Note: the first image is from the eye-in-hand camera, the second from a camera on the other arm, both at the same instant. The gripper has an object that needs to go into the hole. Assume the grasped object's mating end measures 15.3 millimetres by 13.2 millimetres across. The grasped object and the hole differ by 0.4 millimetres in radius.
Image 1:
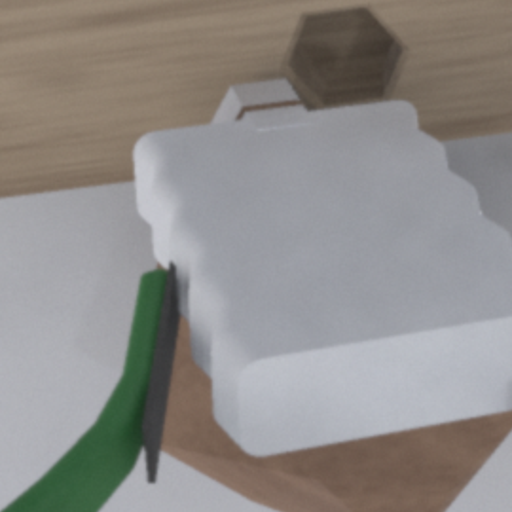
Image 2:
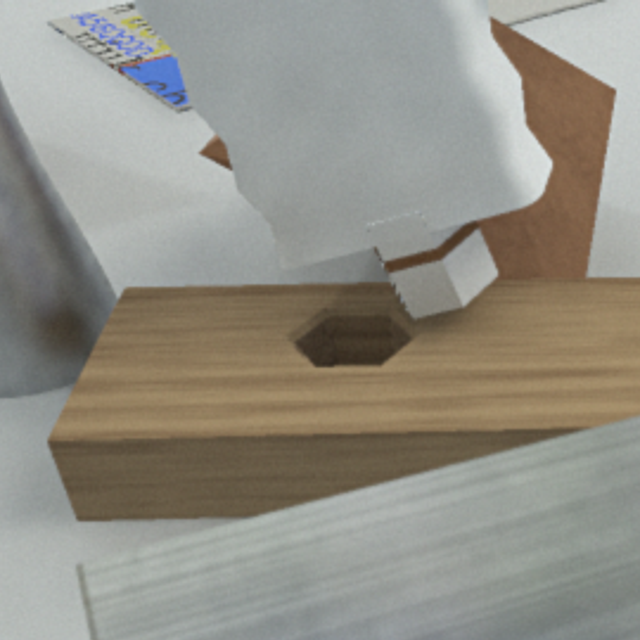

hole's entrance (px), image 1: (344,60)
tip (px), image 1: (258,123)
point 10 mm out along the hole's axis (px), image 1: (342,94)
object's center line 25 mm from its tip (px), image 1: (307,211)
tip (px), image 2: (449,288)
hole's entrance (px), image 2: (352,335)
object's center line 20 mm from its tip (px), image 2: (385,152)
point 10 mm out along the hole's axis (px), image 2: (341,267)
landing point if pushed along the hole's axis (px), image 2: (451,310)
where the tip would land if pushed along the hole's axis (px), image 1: (260,111)

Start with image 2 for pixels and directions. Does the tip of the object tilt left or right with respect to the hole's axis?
right

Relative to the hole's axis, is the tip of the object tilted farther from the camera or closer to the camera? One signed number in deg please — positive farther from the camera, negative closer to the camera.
-4

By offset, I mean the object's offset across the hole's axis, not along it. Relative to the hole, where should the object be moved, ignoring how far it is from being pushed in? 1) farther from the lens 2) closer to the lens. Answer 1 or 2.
2

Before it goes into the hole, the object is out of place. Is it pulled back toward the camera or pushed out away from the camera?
Pushed out

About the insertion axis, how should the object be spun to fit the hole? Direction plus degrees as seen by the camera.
CCW 10°

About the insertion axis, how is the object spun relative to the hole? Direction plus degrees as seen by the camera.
CW 10°

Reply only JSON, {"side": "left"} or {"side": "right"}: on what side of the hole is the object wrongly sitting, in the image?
{"side": "right"}

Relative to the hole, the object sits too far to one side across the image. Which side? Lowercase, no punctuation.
right

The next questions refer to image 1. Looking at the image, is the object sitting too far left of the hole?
Yes

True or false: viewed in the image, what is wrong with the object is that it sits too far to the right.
False
